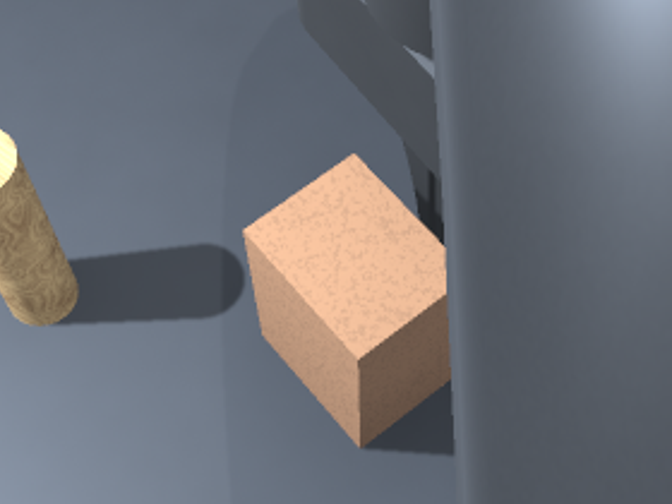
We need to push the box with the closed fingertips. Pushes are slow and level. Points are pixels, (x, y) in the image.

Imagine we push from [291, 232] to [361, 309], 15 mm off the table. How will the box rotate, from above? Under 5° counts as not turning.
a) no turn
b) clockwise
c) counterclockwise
b
